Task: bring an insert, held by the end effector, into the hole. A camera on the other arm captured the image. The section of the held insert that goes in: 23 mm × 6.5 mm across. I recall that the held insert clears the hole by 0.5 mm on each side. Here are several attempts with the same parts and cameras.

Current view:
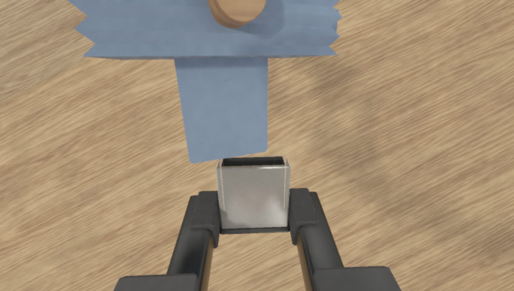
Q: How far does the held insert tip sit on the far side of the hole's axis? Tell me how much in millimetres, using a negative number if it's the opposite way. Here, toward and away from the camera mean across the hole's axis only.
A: -14.5
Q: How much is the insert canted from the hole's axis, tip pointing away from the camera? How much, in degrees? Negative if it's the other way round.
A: 0.0
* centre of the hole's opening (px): (253, 161)
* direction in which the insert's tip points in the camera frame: [0.02, 0.93, 0.37]
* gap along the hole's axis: 10.1 mm

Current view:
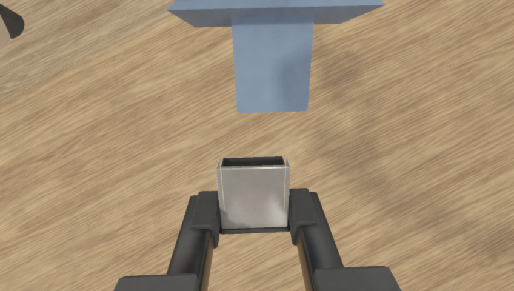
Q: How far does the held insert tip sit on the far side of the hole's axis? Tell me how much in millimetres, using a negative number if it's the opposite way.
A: -3.0
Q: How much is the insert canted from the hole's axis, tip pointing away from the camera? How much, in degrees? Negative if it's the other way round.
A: 0.6
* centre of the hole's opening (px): (253, 161)
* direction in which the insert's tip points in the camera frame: [0.03, 0.93, 0.38]
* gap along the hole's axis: 20.6 mm

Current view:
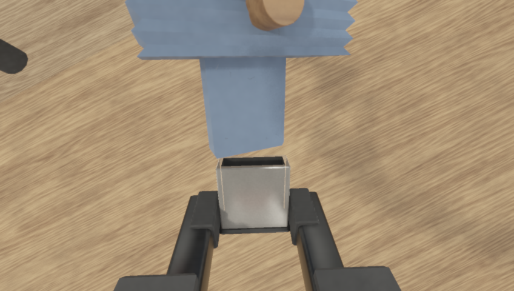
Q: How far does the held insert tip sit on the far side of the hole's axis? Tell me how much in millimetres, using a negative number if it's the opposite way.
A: -11.2
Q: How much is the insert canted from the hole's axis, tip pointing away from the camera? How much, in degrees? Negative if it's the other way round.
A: 0.1
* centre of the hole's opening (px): (253, 161)
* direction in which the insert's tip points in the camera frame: [0.02, 0.93, 0.37]
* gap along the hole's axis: 10.1 mm

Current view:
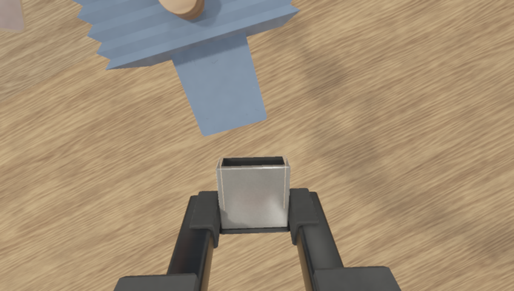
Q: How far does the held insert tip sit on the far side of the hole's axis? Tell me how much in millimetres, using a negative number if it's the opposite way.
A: -1.4
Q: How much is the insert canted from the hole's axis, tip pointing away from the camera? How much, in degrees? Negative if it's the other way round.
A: 1.0
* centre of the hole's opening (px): (253, 161)
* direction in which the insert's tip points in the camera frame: [0.26, 0.88, 0.39]
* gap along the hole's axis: 15.1 mm

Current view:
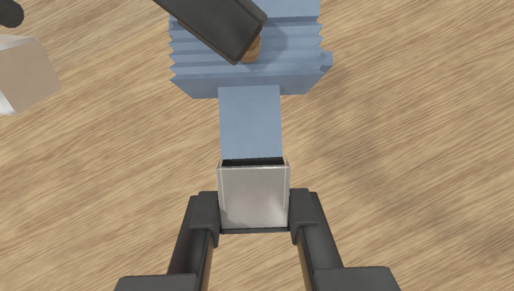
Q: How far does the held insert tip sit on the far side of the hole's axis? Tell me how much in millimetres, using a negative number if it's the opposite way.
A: 0.1
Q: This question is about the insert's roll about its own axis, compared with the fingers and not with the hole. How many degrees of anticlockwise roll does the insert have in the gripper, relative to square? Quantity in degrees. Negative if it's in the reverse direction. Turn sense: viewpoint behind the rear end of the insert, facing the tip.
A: 0.7
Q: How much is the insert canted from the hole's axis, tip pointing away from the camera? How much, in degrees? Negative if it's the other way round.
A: -21.9
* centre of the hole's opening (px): (253, 161)
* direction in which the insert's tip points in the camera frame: [0.05, 1.00, 0.00]
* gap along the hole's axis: 1.5 mm

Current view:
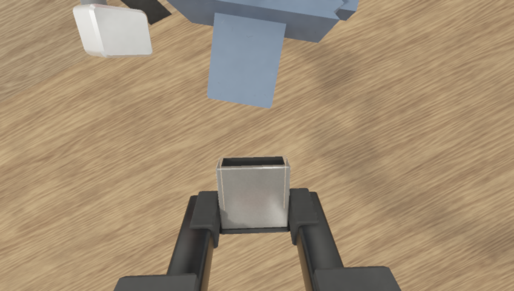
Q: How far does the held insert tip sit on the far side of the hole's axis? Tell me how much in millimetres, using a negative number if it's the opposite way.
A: 3.4
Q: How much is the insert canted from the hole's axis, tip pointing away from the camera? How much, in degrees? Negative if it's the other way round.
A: -6.1
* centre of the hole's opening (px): (253, 161)
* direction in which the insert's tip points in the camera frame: [-0.16, 0.95, 0.25]
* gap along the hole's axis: 22.1 mm

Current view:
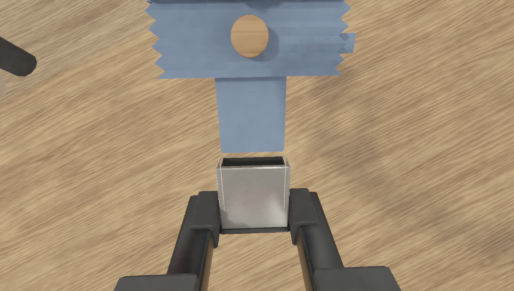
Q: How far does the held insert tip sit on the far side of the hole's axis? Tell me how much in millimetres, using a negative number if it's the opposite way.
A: 0.0
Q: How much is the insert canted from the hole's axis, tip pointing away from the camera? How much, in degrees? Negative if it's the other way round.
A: 0.0
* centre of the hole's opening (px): (253, 161)
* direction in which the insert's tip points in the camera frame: [0.02, 0.93, 0.37]
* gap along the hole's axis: 5.1 mm

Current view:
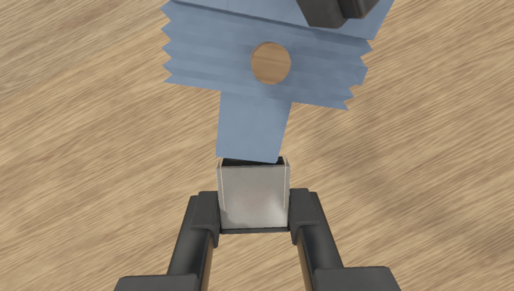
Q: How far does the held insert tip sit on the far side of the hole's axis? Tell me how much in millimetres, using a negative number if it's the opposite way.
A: -0.1
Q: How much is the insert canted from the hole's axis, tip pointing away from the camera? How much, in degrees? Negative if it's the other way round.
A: 7.0
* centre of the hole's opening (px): (253, 161)
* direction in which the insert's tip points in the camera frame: [-0.17, 0.87, 0.46]
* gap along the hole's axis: 2.5 mm
